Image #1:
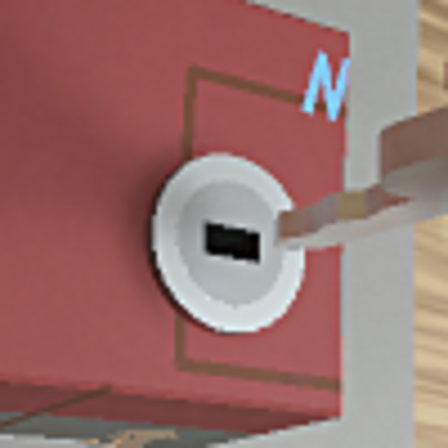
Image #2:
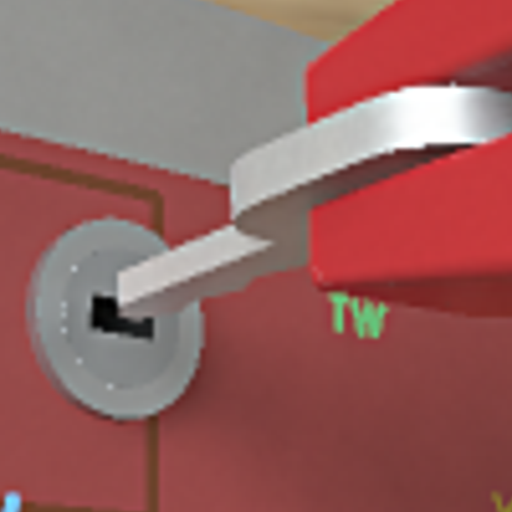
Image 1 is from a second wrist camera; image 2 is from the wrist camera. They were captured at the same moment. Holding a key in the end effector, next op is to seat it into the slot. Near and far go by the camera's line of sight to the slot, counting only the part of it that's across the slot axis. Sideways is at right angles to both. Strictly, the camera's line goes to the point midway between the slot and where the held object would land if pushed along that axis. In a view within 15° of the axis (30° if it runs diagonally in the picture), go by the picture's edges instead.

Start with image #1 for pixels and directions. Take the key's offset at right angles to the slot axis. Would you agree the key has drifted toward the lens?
No
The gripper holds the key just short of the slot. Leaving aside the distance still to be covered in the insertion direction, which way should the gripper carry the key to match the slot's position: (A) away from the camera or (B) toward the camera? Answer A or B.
B
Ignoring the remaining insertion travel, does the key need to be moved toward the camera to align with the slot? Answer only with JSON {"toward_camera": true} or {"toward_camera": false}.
{"toward_camera": true}
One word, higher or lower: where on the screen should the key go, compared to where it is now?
higher
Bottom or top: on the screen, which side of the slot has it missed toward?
bottom
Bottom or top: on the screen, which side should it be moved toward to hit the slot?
top
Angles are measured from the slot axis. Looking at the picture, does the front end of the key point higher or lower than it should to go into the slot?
higher
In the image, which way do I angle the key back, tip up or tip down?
Tip down
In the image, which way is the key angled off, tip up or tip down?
Tip up
